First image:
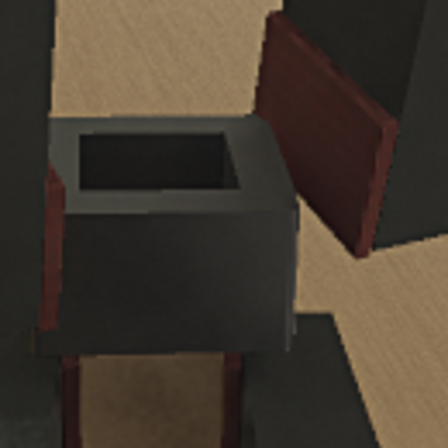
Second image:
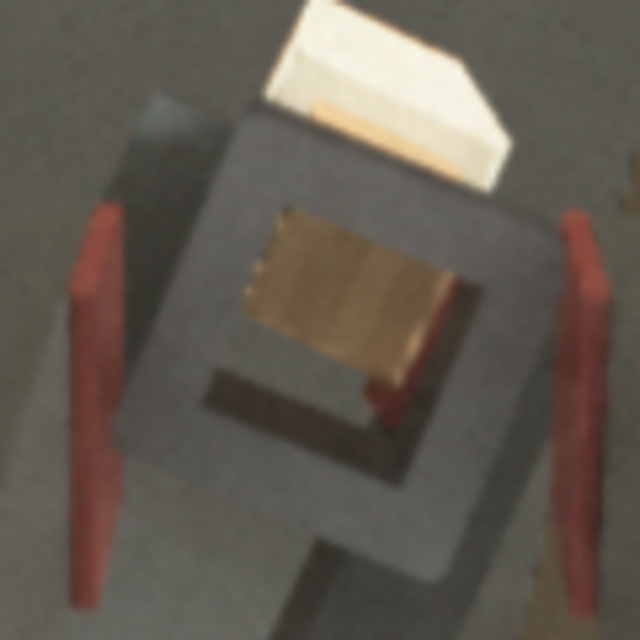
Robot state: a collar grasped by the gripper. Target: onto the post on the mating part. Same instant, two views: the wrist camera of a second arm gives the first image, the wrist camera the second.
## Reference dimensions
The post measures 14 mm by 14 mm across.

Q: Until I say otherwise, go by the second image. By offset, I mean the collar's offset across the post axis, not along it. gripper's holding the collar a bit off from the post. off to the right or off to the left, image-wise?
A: to the left

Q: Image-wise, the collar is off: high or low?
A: Low

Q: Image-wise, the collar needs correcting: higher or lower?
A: Higher

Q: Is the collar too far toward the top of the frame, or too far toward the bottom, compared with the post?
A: Too far toward the bottom

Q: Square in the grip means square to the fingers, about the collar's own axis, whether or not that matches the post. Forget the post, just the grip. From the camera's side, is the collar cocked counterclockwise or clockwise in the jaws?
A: clockwise

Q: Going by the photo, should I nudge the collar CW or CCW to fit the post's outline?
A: Nudge it 3° CW.

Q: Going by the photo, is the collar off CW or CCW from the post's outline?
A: It's off 3° CCW.

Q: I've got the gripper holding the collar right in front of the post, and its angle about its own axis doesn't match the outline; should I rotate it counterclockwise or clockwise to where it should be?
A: Rotate it 3° clockwise.
